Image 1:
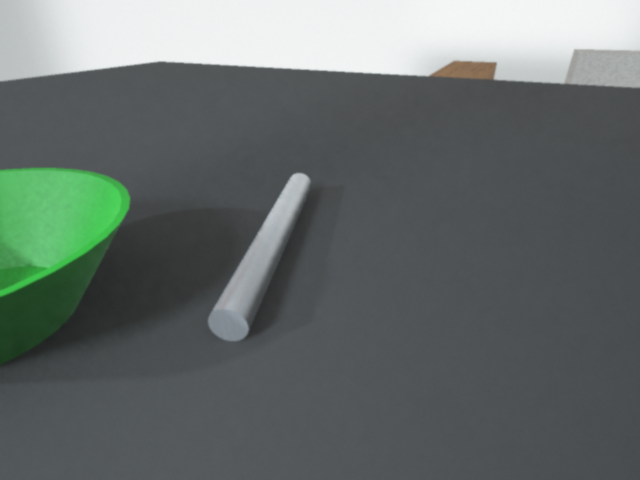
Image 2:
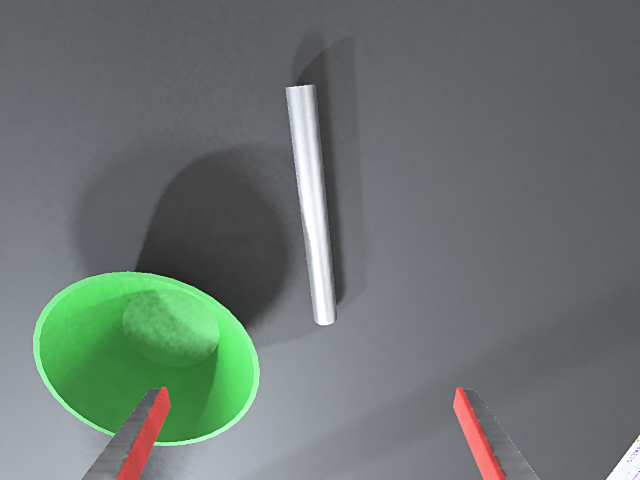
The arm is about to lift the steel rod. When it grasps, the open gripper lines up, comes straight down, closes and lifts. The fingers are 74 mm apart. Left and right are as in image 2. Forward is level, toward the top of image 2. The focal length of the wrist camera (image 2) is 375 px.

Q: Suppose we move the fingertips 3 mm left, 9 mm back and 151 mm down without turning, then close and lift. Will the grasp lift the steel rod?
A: Yes.

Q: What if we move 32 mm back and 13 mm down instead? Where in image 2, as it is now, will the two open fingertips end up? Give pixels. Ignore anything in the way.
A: (199, 437) and (427, 437)

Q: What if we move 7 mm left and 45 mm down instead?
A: (192, 301) and (393, 302)

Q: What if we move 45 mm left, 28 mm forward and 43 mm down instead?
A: (64, 232) and (287, 234)

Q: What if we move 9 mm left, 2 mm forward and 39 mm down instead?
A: (181, 304) and (391, 305)

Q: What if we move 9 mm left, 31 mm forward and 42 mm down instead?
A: (173, 224) and (398, 226)
